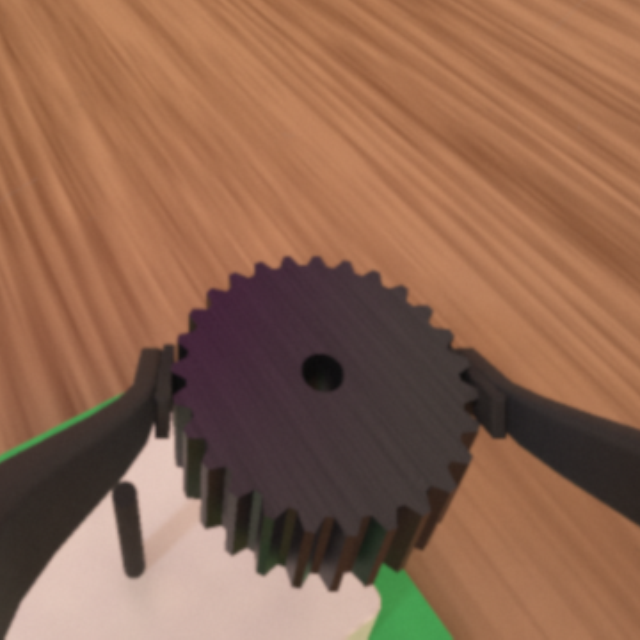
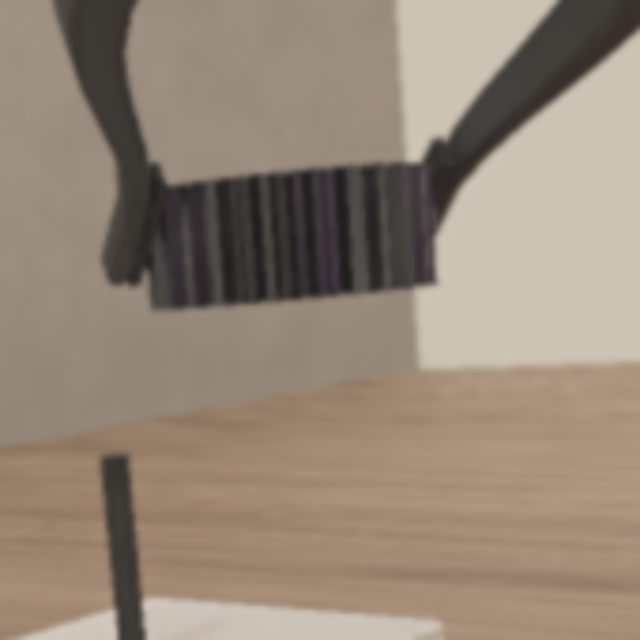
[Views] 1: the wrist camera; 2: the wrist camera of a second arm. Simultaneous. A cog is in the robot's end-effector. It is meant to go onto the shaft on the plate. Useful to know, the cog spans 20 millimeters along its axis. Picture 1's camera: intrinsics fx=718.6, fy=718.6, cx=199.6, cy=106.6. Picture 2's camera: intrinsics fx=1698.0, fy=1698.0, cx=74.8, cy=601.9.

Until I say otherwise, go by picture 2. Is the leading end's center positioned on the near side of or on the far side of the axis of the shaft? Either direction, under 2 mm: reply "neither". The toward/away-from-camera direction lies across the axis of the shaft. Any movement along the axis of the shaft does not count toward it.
Far side
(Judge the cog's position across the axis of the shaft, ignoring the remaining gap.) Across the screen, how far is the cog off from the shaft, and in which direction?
32.3 mm to the right
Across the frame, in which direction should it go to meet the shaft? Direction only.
left
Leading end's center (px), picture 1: [309, 435]
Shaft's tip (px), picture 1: [124, 494]
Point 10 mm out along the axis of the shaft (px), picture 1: [121, 469]
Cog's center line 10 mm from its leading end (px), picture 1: [315, 405]
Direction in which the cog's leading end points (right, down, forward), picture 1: [-0.01, 0.79, 0.61]
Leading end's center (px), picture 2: [292, 297]
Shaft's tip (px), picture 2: [113, 455]
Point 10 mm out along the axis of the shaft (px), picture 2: [108, 395]
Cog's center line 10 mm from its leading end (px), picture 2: [288, 238]
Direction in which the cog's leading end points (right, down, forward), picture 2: [0.09, 0.98, 0.19]
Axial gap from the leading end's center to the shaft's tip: 22.6 mm
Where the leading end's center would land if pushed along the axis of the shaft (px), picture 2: [302, 430]
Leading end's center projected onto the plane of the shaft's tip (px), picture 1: [298, 493]
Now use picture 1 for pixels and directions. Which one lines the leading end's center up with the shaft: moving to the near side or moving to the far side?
Near side
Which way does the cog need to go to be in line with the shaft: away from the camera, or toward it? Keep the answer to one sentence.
It needs to go toward the camera.
